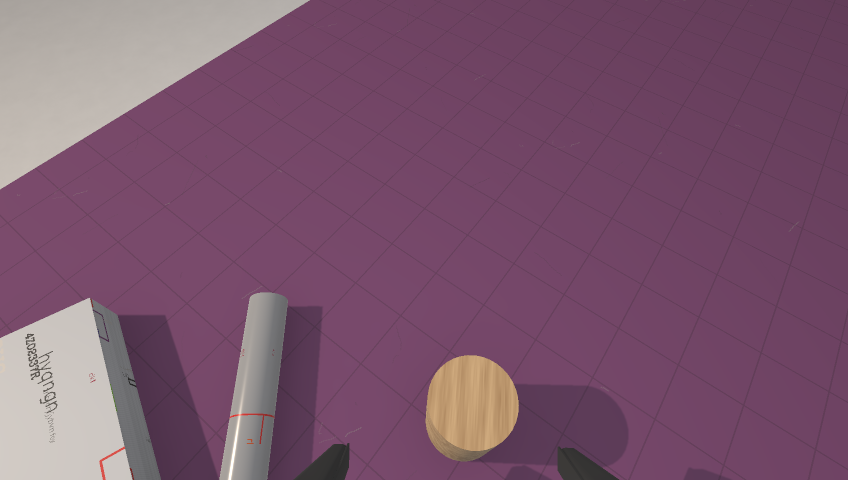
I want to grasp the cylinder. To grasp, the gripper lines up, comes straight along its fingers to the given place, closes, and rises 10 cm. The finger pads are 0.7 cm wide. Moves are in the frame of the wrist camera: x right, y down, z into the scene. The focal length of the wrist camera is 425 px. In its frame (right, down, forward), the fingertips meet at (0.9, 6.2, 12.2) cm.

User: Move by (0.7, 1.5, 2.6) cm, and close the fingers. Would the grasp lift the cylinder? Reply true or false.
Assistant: false

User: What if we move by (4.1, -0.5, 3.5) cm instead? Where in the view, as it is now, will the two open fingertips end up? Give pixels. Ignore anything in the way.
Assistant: (476, 394) and (638, 396)
